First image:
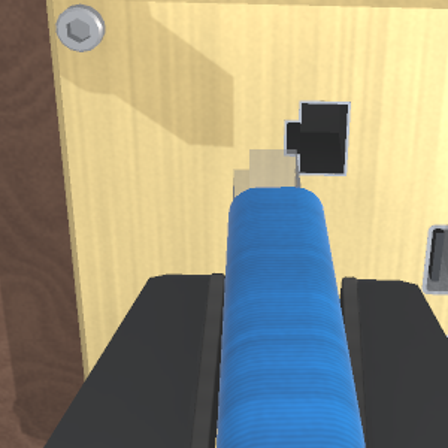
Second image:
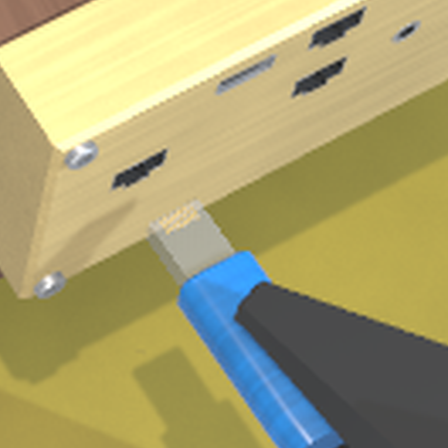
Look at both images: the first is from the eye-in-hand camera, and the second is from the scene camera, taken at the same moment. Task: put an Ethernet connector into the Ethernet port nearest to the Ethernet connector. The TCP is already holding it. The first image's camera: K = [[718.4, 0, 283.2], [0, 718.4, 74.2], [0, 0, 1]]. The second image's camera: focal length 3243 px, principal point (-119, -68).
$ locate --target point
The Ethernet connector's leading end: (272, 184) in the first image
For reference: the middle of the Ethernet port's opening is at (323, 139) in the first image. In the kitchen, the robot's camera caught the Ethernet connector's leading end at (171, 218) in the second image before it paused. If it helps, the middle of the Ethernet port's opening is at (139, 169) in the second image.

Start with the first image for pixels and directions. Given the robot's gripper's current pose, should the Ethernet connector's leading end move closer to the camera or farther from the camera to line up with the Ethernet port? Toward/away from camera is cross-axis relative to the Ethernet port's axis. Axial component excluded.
closer
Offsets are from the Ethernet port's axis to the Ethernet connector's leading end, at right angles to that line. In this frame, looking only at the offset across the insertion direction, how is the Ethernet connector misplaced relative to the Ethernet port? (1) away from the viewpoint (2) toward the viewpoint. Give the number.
1
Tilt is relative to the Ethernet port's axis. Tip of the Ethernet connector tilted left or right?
Left
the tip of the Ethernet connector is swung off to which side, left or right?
left
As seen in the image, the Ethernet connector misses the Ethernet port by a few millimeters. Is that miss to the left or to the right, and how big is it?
To the left, 8 mm
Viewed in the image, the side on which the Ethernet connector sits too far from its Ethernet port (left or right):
Left
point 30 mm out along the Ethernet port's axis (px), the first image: (332, 252)
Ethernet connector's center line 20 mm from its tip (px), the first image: (276, 268)
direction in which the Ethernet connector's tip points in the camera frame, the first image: [-0.04, -0.36, 0.93]
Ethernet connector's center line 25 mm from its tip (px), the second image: (240, 315)
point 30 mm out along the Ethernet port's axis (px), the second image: (220, 290)
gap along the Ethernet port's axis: 10 mm
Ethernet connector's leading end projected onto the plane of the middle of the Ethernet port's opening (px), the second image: (145, 180)
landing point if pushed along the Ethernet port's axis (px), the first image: (274, 153)
